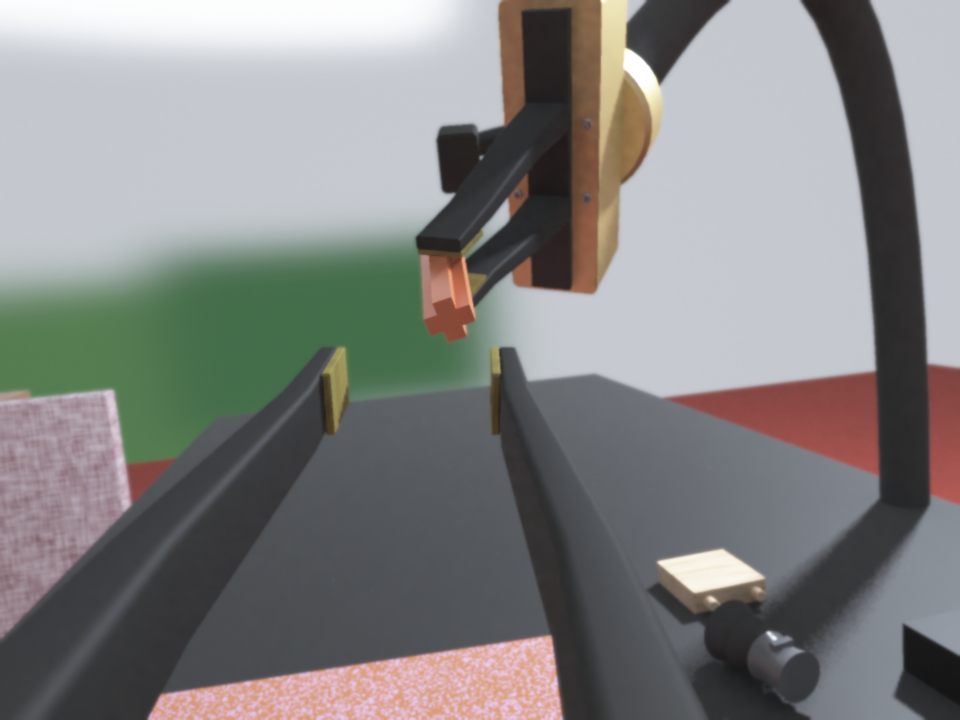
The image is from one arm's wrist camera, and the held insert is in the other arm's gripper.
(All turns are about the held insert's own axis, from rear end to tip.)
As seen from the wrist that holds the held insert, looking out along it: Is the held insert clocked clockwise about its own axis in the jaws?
yes
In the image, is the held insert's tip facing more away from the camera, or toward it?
toward
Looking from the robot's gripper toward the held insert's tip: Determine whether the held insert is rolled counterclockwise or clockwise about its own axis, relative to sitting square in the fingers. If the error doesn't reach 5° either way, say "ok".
clockwise
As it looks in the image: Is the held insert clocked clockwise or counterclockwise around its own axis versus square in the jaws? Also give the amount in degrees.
14° counterclockwise
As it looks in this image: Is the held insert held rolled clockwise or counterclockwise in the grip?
counterclockwise
